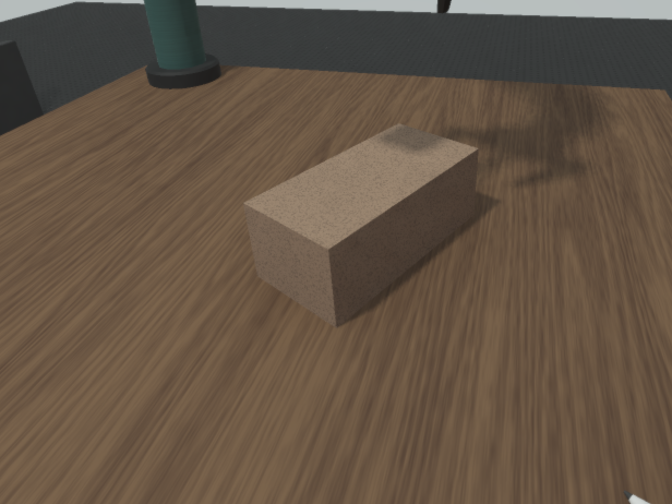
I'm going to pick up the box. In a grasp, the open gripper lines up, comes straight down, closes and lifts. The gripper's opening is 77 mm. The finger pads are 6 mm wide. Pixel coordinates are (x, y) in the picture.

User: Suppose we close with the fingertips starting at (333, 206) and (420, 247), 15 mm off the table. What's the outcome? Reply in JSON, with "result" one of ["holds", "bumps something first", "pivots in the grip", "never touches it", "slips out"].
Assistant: {"result": "holds"}
